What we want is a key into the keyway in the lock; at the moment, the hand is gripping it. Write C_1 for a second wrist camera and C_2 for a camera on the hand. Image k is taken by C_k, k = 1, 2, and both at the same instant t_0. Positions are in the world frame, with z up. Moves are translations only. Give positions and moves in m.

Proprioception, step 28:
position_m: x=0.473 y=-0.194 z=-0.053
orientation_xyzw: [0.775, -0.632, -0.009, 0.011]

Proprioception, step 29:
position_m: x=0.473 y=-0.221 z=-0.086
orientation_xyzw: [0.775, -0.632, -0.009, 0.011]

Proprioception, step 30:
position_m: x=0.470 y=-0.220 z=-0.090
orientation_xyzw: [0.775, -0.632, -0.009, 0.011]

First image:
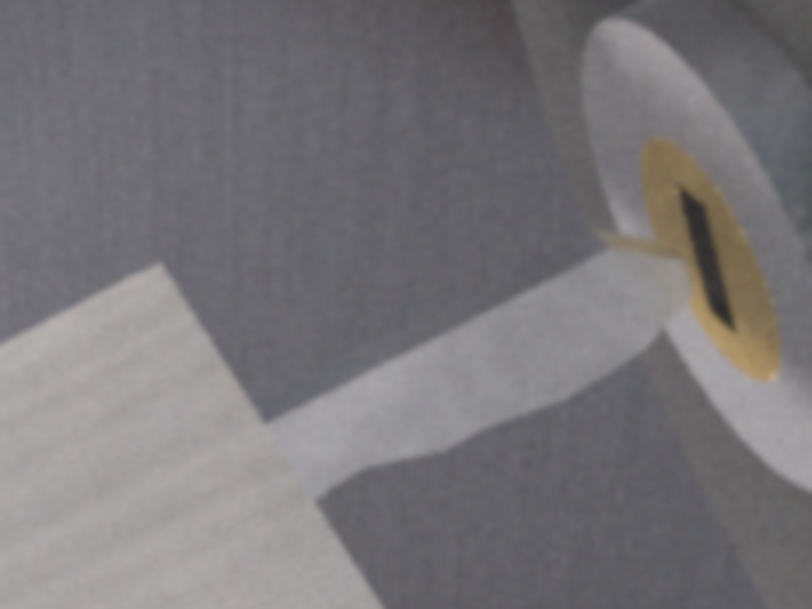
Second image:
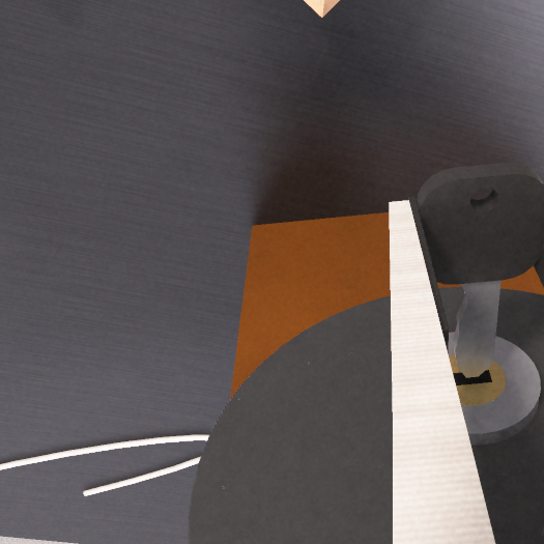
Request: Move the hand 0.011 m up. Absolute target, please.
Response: x=0.470 y=-0.220 z=-0.079

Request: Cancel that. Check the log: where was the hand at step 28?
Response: x=0.473 y=-0.194 z=-0.053
